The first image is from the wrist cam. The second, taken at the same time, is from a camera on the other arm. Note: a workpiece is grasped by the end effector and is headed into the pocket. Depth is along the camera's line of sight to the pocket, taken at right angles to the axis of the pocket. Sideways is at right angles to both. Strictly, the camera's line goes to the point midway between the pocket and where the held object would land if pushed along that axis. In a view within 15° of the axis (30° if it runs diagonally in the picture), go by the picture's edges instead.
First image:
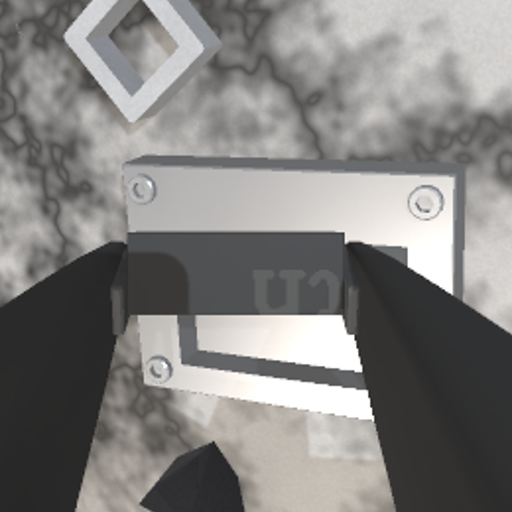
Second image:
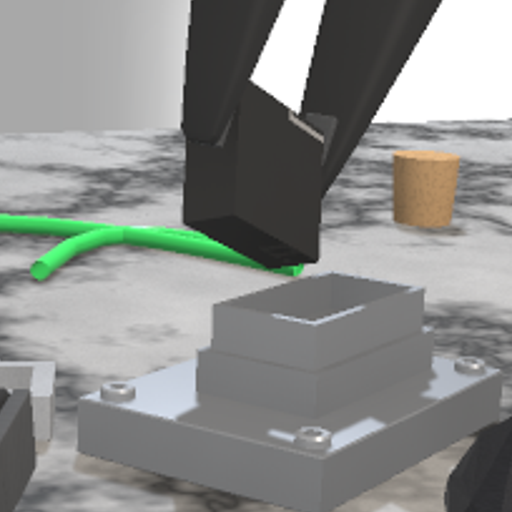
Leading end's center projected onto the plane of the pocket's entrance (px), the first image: (253, 251)

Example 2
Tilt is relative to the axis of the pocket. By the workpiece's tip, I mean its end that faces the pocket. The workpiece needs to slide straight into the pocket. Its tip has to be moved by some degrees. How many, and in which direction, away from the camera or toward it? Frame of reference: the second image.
29.5 degrees, away from the camera.
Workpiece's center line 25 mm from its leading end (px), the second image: (257, 130)

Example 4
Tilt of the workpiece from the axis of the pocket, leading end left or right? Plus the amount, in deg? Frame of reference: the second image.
Right, 0.2 degrees
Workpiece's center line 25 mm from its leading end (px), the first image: (235, 272)
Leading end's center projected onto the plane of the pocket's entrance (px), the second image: (251, 284)
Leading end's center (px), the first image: (235, 265)
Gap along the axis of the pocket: 8.5 mm
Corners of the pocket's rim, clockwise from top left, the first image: (173, 274), (364, 292), (366, 391), (181, 364)

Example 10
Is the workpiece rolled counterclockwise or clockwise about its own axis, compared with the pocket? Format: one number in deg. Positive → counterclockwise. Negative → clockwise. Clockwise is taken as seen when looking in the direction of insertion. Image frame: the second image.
0.0

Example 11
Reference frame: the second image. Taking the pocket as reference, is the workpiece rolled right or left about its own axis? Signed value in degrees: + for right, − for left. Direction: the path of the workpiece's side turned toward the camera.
0.0
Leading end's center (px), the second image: (252, 243)
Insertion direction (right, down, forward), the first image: [0.41, -0.29, 0.86]
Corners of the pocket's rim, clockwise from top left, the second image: (224, 304), (332, 272), (414, 287), (313, 321)

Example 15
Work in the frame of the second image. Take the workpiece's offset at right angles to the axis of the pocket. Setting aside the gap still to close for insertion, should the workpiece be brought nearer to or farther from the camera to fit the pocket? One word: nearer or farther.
nearer

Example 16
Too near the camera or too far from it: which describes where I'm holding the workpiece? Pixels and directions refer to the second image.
Too far from it.
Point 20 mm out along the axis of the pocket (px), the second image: (328, 197)
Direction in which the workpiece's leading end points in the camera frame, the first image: [0.00, -0.03, 1.00]

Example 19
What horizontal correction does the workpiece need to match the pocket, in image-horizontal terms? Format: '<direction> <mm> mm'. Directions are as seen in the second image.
right 14.9 mm

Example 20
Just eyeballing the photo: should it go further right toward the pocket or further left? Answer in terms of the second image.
It should go further right.
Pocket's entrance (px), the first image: (266, 330)
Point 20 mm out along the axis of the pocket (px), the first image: (224, 372)
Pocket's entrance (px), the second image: (323, 295)
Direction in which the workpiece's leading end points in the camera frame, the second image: [-0.03, 0.98, -0.21]
